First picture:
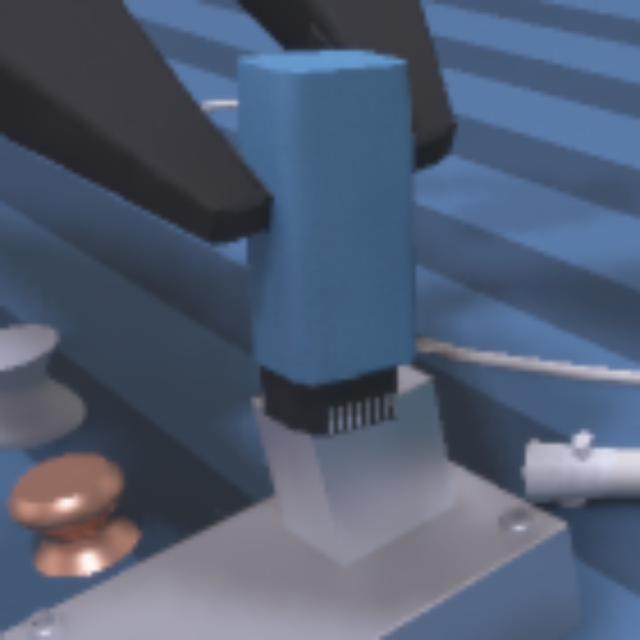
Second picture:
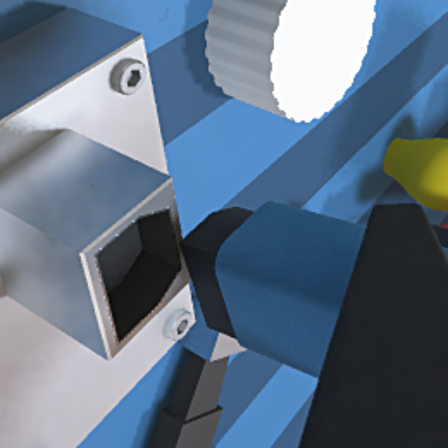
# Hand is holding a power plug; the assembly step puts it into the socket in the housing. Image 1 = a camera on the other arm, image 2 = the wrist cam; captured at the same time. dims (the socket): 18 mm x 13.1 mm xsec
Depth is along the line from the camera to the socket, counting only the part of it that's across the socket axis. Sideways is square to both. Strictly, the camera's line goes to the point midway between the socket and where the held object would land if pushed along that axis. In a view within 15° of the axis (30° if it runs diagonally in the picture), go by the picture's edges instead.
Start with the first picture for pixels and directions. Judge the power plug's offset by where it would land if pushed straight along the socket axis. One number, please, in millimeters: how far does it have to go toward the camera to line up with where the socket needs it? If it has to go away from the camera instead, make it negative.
-14 mm
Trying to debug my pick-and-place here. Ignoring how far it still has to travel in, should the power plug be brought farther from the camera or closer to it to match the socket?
Farther
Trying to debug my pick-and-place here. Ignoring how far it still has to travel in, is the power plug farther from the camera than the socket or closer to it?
Closer
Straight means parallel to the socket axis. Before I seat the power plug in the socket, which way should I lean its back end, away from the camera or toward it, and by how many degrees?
Toward the camera, by 5 degrees.
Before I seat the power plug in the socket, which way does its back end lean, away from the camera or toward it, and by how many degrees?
Away from the camera, by 5 degrees.
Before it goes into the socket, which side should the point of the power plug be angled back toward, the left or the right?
It should be angled back toward the right.
